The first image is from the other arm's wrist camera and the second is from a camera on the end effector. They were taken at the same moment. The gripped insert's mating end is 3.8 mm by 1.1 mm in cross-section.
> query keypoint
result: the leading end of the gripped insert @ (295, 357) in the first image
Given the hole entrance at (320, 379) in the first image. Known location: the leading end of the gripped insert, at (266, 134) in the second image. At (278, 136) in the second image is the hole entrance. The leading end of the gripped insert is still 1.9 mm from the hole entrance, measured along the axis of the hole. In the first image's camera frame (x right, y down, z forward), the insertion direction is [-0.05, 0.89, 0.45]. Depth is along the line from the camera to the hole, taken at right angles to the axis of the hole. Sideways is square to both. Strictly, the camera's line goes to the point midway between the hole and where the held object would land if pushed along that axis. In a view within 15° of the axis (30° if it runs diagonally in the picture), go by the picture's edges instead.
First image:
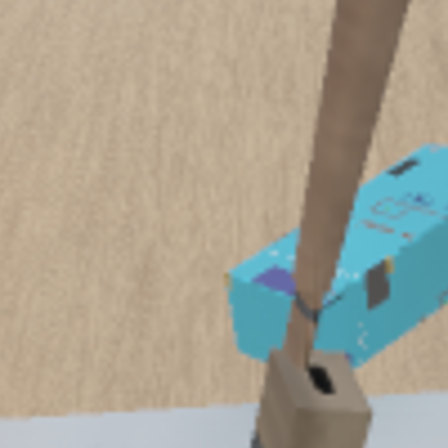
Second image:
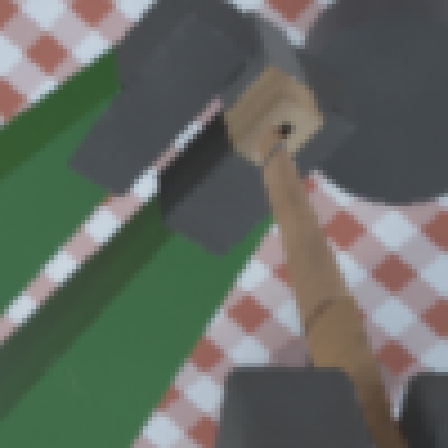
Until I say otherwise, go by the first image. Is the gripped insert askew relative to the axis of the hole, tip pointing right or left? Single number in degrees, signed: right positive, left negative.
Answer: 0
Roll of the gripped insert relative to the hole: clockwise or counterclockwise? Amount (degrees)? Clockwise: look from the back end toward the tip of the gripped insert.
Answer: Can't tell exactly from this view: probably between 4° clockwise and 29° counterclockwise. I'd look again from closer, or from another side.
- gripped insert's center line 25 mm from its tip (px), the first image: (354, 80)
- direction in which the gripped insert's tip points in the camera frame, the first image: [-0.05, 0.89, 0.45]
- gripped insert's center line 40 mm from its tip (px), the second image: (339, 347)
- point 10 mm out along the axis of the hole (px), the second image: (294, 181)
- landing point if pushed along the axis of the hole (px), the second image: (263, 126)
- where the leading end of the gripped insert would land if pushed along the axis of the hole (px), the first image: (291, 377)
